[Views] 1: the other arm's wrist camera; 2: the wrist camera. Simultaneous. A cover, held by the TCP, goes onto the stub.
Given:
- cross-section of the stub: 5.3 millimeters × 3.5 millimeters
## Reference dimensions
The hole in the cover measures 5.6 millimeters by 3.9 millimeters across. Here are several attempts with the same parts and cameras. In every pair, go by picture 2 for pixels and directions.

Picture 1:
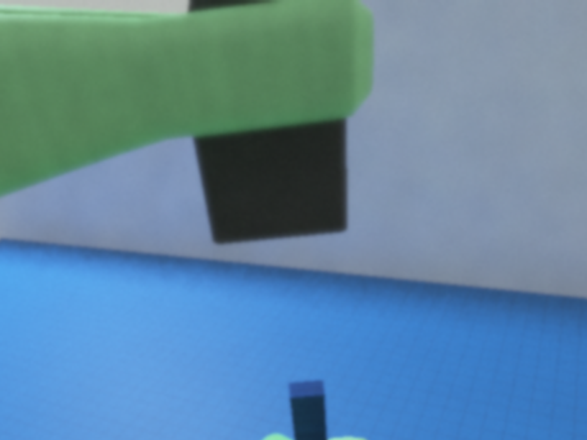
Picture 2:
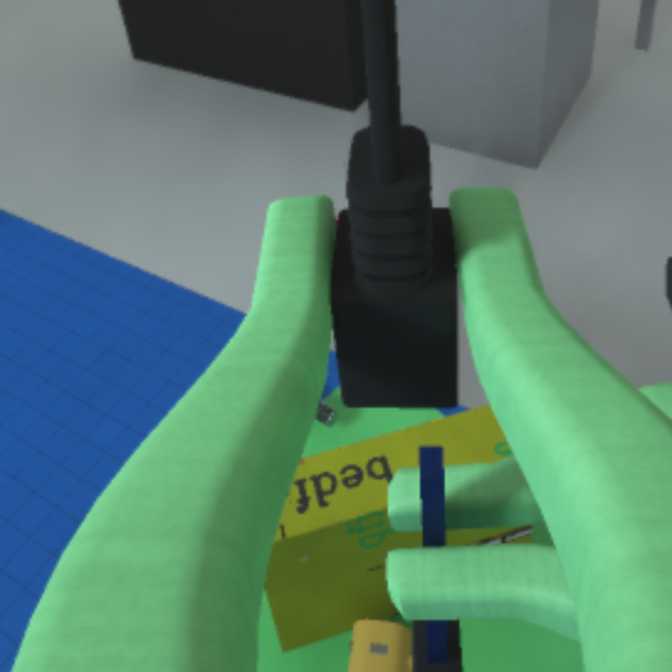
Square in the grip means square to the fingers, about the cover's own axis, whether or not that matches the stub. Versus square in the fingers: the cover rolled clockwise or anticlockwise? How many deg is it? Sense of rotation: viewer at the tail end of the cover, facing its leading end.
3° clockwise
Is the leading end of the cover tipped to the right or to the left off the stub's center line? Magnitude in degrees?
0°
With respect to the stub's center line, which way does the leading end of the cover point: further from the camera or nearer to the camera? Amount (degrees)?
0°
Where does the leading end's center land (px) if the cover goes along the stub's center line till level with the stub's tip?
[406, 471]

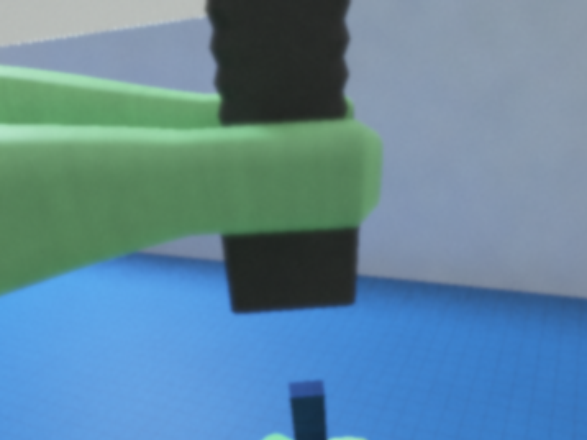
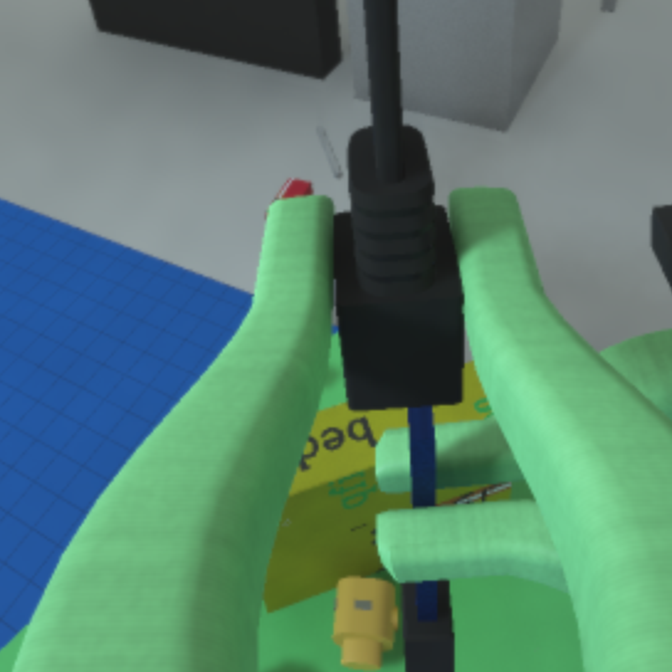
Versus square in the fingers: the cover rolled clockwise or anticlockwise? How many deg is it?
3° anticlockwise
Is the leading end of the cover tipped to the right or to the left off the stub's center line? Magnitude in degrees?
0°
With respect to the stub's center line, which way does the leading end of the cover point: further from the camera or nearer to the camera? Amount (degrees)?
3° nearer
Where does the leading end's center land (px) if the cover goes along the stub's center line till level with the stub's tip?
[403, 428]

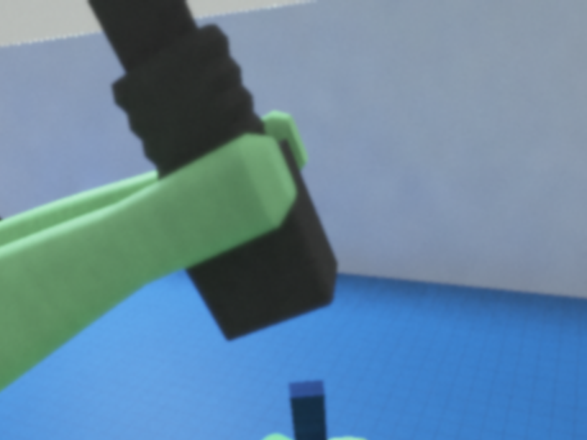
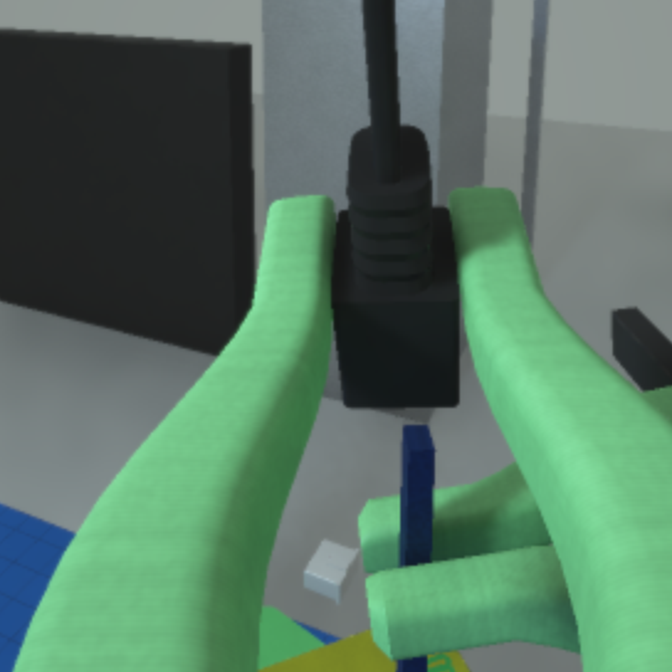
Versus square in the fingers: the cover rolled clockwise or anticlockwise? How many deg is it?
2° clockwise
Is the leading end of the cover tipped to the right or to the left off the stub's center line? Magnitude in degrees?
3° right
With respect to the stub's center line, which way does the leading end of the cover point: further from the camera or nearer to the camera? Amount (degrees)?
20° further
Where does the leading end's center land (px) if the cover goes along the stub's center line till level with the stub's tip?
[397, 448]

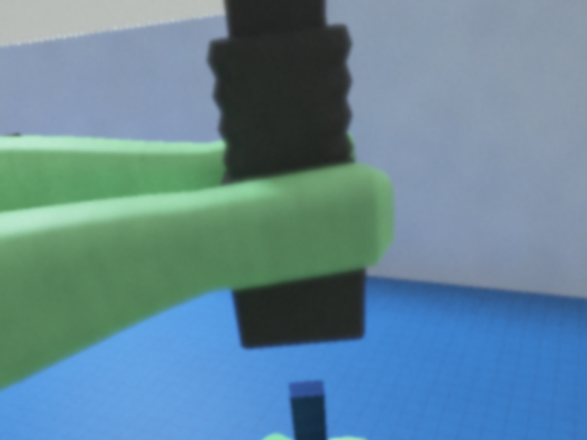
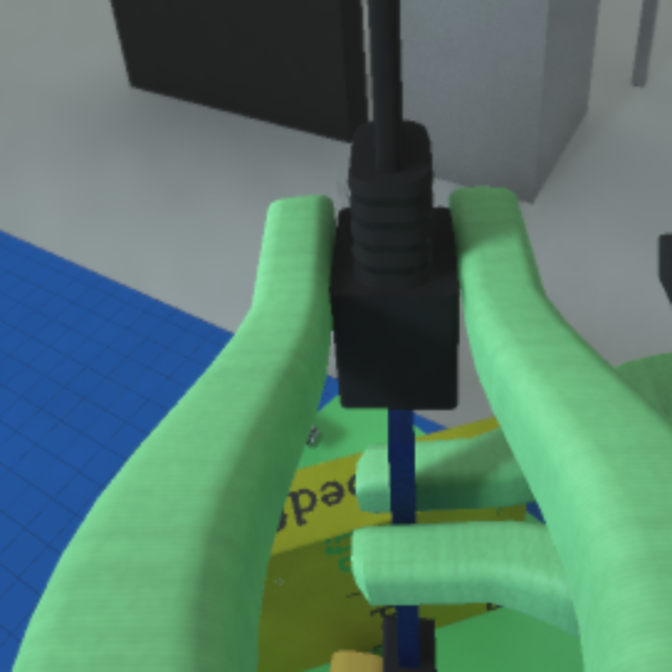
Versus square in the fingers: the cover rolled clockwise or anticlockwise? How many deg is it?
3° clockwise
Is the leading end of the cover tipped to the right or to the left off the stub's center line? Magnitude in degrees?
0°
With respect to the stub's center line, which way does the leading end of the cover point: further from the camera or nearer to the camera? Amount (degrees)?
0°
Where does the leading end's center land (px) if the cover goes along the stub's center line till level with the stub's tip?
[401, 424]

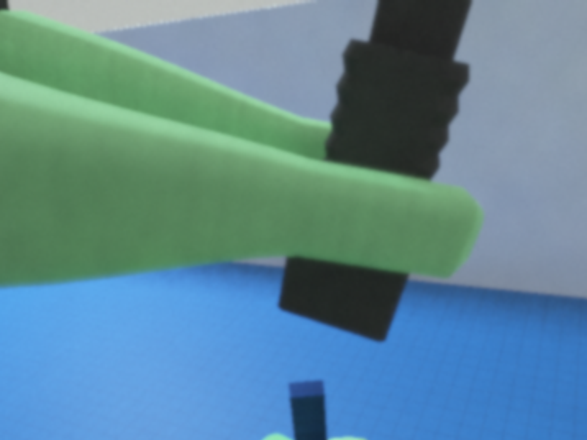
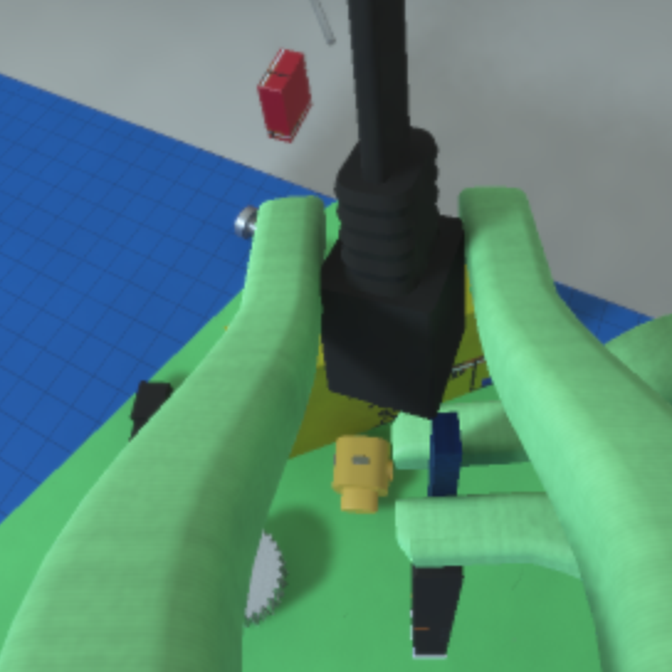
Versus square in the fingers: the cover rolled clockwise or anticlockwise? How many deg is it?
21° clockwise
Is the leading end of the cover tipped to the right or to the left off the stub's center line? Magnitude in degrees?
2° right
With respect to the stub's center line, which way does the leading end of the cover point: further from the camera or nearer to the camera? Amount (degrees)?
15° nearer
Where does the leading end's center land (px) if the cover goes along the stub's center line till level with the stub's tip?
[399, 388]

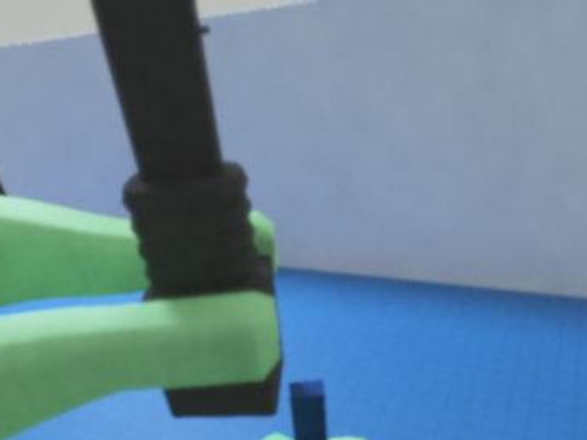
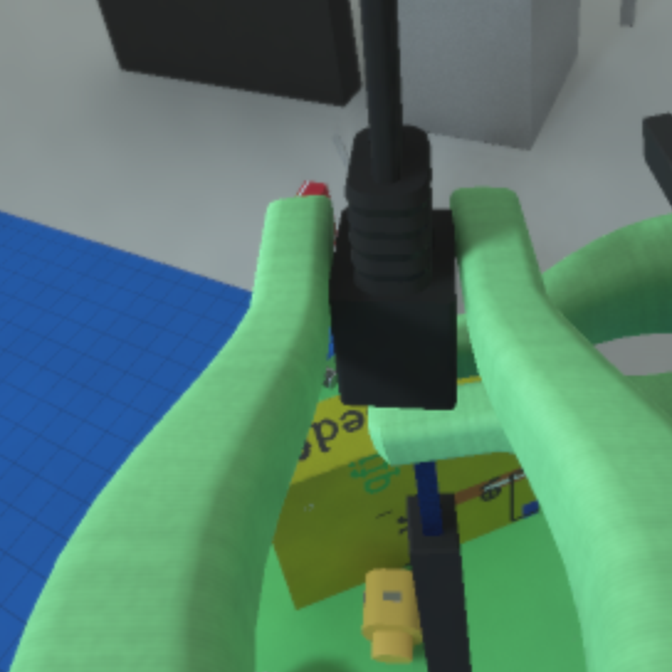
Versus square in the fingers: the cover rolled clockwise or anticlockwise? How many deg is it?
5° clockwise
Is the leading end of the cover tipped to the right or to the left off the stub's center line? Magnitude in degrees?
3° left
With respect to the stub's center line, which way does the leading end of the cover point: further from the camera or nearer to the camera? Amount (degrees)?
0°
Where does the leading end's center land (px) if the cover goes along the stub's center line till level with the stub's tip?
[400, 360]
